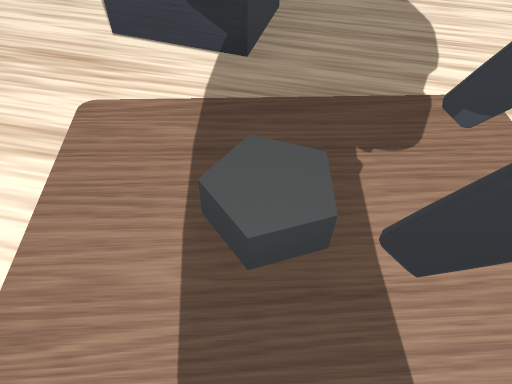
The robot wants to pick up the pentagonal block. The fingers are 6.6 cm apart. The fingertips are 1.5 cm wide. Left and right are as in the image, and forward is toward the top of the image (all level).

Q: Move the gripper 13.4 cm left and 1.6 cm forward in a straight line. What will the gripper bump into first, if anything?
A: Nothing
